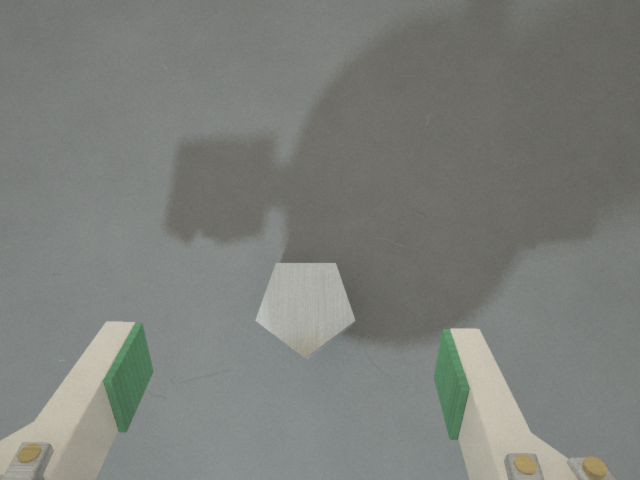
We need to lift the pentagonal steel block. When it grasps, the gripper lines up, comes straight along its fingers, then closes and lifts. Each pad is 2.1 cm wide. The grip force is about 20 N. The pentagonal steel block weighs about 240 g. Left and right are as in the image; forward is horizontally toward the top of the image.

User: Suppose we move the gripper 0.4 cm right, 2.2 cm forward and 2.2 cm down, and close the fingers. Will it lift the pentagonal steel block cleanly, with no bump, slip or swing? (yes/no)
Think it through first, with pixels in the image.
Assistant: Open fingertips: (185, 291) and (429, 295)
Their height above the table: 4.3 cm
Way in: clear.
Between the pads: nothing. They close 1.0 cm short of it.
Answer: no

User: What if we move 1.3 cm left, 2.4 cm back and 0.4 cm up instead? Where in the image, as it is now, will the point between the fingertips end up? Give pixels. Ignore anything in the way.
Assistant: (246, 431)

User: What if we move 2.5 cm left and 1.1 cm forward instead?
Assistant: (217, 316)
